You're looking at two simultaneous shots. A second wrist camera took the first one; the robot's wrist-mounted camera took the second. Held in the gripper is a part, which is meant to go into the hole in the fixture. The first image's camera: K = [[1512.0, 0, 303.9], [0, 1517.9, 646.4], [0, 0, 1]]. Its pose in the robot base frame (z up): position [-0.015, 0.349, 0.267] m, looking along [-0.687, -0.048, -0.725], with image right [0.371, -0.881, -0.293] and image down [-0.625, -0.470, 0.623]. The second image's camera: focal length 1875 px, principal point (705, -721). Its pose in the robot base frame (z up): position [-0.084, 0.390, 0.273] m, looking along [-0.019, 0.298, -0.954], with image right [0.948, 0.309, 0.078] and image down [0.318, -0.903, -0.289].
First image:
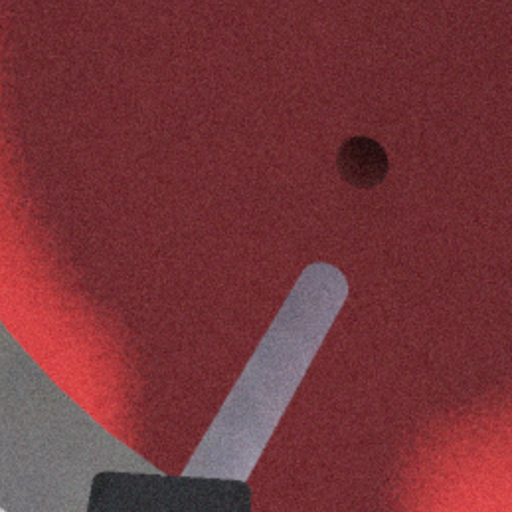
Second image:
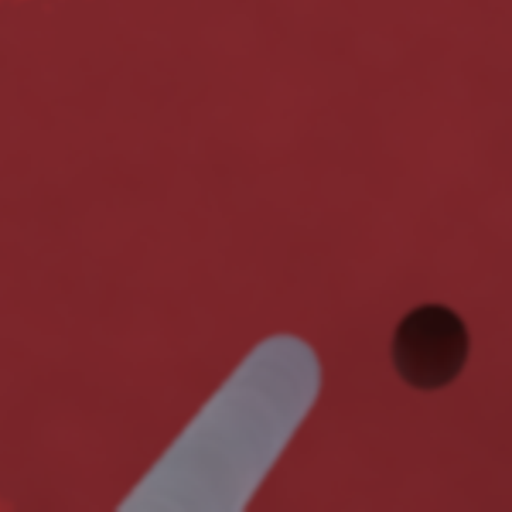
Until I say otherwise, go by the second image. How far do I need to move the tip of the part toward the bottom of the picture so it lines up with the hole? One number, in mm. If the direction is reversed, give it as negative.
0.4
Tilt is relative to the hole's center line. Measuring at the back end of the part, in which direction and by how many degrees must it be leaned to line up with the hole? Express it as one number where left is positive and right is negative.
-4°
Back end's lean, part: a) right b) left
b
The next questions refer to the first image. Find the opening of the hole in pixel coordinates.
(362, 162)
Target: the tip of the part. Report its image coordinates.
(323, 285)
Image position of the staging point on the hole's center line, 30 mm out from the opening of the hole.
(260, 313)
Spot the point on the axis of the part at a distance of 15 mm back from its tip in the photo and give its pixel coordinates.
(272, 374)
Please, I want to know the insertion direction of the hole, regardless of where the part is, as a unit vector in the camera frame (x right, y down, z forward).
[0.29, -0.62, 0.73]
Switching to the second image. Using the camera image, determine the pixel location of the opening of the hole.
(430, 346)
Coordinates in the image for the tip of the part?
(280, 379)
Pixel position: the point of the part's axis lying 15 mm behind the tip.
(222, 456)
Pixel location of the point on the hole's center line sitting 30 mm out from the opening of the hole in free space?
(392, 501)
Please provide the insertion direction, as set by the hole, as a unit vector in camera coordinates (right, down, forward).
[-0.08, 0.29, 0.95]
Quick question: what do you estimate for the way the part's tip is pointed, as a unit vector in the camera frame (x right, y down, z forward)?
[-0.01, 0.29, 0.96]
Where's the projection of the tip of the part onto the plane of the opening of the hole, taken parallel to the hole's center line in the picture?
(299, 342)
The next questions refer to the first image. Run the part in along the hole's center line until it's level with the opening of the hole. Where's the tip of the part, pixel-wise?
(349, 244)
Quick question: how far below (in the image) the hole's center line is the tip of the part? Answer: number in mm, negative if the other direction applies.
8.3
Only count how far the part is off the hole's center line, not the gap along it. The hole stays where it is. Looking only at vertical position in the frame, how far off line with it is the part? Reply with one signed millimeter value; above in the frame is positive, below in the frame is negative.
-8.3 mm
